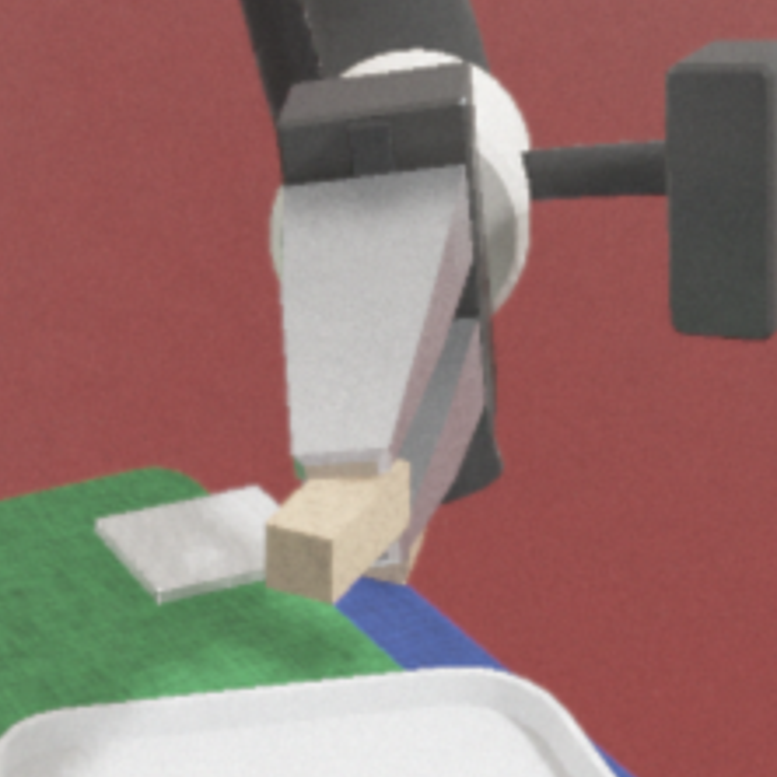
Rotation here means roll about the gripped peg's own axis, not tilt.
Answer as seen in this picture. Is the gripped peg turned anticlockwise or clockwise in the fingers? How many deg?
Clockwise, 7 degrees

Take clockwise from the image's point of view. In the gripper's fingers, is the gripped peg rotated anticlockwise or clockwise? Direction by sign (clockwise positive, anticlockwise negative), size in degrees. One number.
7
